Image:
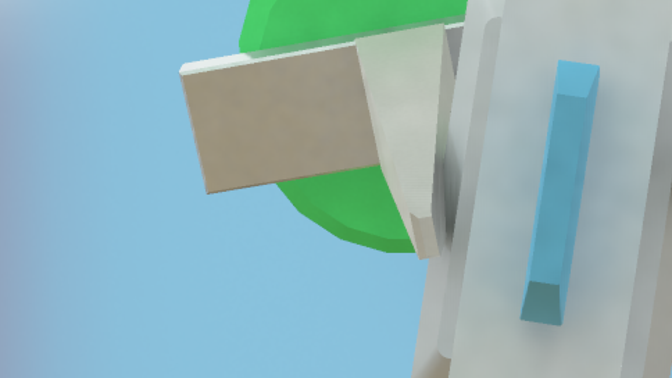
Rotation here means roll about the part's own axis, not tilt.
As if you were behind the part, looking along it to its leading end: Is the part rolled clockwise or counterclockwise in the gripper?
counterclockwise

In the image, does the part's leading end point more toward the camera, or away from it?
toward
